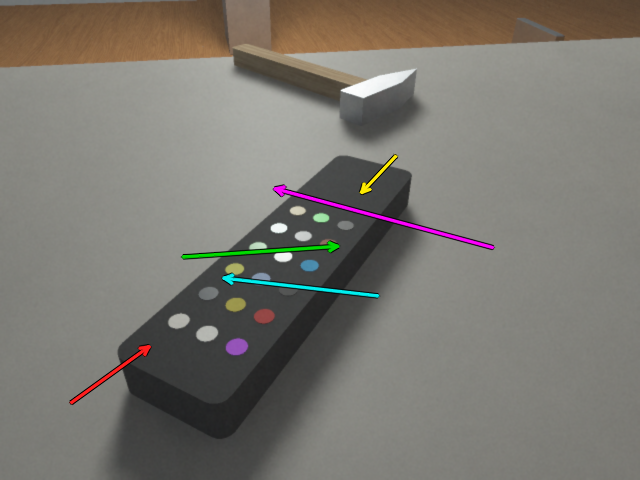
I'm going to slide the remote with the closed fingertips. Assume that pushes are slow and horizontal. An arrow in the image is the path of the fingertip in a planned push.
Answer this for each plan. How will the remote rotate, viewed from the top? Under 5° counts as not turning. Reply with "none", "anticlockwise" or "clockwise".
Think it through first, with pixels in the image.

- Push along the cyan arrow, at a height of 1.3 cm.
Center of mass: [298, 257]
Path: [377, 295] to [224, 278]
Looking along the push, its line passes 2.3 cm left of the center of mass.
Pushing on the left turns it clockwise.
Answer: clockwise
